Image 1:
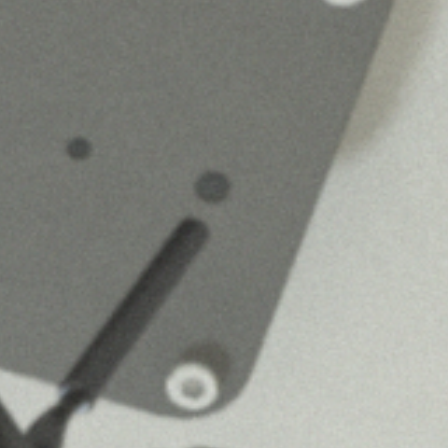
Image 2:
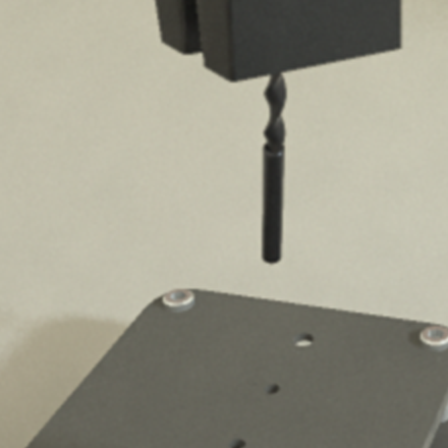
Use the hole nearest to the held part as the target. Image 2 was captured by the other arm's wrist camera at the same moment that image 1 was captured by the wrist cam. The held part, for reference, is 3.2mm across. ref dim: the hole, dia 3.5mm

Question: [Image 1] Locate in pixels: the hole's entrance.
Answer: (212, 187)

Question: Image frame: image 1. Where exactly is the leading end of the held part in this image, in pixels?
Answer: (195, 231)

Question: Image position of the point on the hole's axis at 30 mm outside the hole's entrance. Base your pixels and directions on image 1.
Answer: (222, 343)

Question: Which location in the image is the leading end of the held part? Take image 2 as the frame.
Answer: (271, 256)

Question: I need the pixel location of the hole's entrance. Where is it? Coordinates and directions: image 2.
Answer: (303, 339)

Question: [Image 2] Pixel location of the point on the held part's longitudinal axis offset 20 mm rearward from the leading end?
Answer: (273, 174)

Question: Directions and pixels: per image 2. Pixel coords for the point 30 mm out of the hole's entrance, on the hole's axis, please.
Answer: (292, 177)

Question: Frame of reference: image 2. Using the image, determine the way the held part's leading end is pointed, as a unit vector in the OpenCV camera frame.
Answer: [-0.11, 0.67, 0.74]

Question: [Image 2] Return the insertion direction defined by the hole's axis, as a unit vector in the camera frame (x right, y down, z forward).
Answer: [0.01, 0.90, 0.44]

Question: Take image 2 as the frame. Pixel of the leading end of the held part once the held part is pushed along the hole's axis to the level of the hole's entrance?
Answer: (278, 347)

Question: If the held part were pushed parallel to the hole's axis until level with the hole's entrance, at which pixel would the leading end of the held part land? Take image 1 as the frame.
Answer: (192, 151)

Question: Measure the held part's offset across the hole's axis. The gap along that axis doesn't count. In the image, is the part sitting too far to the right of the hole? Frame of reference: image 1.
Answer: No

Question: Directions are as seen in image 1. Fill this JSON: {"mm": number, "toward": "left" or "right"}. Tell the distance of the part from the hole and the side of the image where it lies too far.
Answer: {"mm": 2, "toward": "left"}

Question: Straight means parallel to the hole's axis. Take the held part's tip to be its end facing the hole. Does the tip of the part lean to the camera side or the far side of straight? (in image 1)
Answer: It leans to the camera side, by 5°.

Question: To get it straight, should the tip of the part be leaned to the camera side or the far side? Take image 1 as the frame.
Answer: Lean it 5° to the far side.

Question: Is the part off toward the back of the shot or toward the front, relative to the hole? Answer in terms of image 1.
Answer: Toward the front

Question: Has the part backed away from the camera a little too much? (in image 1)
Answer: No

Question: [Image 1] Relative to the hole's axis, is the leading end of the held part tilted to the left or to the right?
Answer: Right

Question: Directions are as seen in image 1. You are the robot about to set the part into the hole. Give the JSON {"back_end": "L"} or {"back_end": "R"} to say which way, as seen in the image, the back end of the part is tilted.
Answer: {"back_end": "L"}

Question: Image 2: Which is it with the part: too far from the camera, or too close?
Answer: Too close to the camera, 2 mm.
